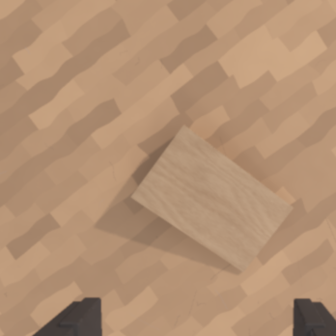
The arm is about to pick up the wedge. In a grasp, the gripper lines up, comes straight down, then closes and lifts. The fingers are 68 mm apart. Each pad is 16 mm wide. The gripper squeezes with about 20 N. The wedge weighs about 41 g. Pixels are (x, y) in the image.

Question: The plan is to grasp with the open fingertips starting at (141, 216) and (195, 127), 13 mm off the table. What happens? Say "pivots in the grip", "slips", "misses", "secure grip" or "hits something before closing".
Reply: secure grip
